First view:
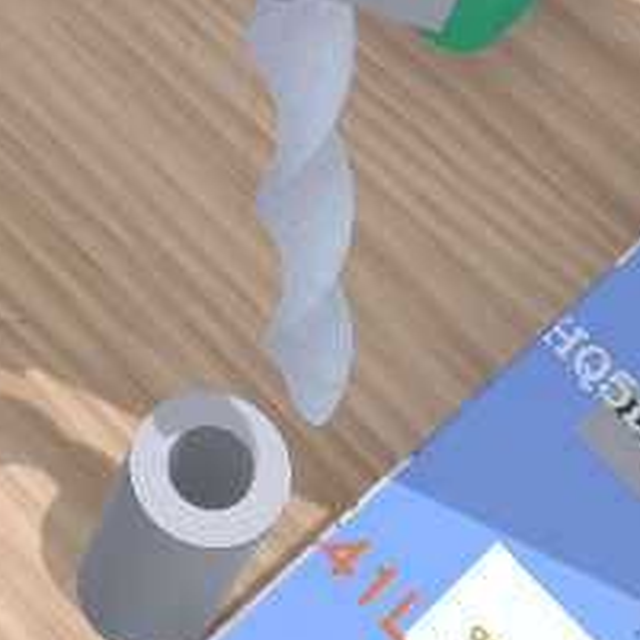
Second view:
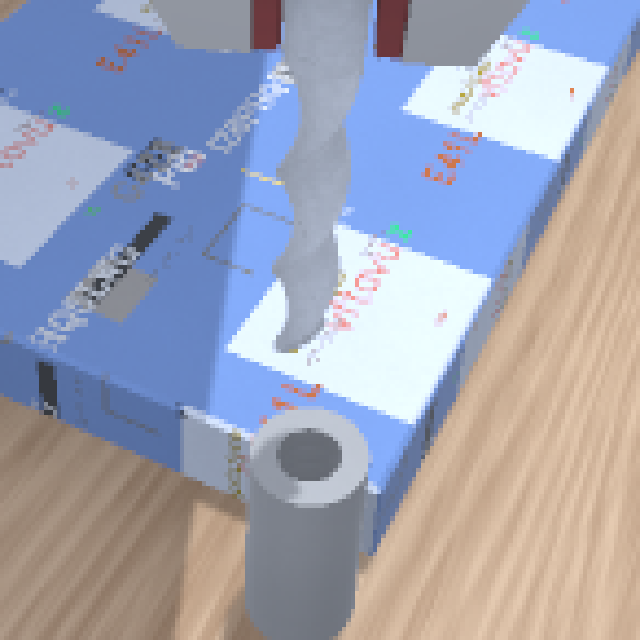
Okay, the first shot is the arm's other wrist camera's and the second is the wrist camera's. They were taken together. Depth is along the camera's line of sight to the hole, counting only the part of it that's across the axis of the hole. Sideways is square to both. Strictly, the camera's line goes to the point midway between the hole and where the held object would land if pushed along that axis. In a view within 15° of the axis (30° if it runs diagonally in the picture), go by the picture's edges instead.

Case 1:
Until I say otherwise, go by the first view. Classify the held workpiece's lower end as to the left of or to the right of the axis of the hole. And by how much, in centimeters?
0.3 cm right
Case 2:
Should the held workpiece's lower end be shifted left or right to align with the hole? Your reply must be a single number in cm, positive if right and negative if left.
-0.3
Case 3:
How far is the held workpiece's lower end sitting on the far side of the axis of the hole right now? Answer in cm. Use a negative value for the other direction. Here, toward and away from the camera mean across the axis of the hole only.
0.2
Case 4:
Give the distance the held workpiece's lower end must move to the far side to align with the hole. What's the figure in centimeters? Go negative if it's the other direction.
-0.2
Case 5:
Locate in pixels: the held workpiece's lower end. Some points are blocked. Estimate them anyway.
(308, 388)
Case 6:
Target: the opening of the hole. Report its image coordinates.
(211, 467)
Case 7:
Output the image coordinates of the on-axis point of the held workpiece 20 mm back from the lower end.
(303, 204)
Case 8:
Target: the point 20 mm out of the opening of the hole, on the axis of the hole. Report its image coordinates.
(281, 335)
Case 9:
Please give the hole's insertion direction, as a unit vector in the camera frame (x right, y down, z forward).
[-0.27, 0.59, 0.76]
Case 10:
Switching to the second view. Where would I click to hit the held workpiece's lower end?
(299, 332)
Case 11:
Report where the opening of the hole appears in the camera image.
(309, 455)
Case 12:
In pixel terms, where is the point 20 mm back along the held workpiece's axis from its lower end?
(309, 213)
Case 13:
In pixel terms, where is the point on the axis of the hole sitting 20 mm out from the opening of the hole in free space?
(319, 302)
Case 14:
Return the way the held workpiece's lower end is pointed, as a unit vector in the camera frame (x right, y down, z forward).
[-0.08, 0.62, 0.78]
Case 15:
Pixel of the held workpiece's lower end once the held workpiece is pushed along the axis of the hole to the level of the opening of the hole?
(294, 426)
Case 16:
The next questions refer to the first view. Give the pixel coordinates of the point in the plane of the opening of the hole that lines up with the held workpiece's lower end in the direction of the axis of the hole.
(261, 468)
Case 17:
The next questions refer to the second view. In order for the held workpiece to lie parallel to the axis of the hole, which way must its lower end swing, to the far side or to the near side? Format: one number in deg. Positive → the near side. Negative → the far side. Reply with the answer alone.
16
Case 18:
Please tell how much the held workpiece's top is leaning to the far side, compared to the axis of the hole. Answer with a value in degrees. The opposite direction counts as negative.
-16
